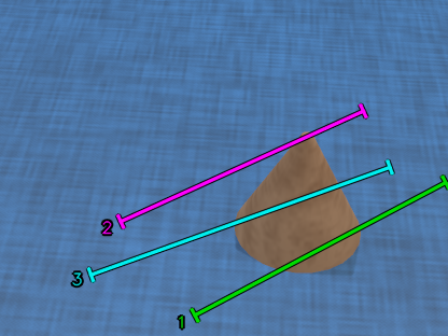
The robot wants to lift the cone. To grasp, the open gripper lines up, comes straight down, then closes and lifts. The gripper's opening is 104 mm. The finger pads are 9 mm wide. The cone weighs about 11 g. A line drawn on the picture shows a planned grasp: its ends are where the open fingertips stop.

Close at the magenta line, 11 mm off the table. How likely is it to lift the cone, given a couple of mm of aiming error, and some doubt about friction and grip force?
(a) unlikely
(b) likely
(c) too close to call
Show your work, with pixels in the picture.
Open fingertips: [120, 221] and [363, 111]
Way in: clear.
Between the pads: nothing. They close 6 mm to the side of it.
Answer: a
